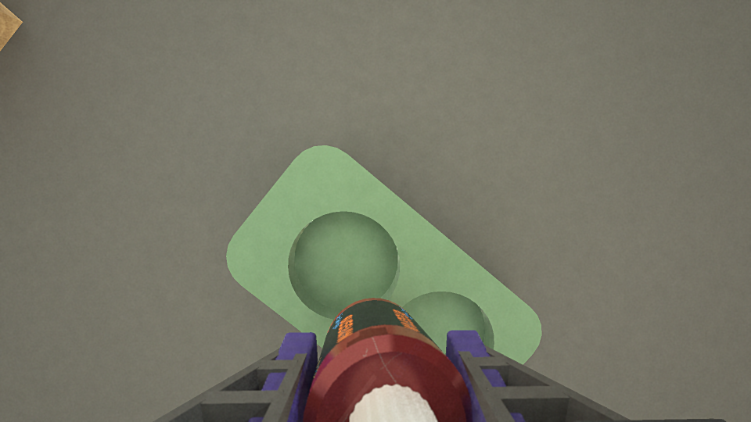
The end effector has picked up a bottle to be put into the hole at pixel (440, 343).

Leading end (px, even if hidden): (372, 345)
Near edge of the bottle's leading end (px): (363, 305)
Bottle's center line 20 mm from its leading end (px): (379, 374)
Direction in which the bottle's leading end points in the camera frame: [-0.08, 0.13, 0.99]
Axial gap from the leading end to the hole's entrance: 5.5 mm
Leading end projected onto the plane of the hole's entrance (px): (372, 335)
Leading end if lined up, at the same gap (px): (444, 354)

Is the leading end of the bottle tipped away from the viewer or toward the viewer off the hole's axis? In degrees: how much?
Away, 12°

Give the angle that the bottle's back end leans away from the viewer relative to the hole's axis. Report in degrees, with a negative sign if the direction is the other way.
-12

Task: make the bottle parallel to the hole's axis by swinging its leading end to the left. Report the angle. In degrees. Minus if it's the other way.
-6

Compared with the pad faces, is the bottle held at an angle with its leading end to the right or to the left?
Left

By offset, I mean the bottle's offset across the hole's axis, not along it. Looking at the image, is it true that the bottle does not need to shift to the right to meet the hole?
No

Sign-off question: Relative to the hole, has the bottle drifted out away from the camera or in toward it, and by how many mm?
In toward the camera, 7.2 mm
